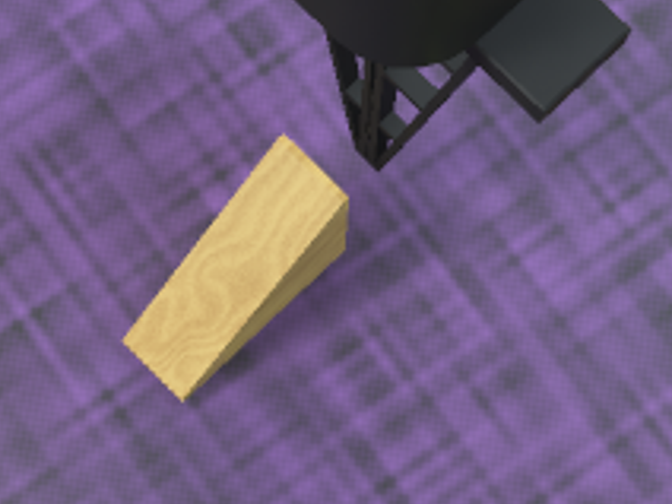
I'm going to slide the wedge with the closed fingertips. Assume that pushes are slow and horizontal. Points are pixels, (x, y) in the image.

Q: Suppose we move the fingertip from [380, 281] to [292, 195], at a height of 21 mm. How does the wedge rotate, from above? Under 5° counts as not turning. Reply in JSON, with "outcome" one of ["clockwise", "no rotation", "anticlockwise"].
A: {"outcome": "anticlockwise"}
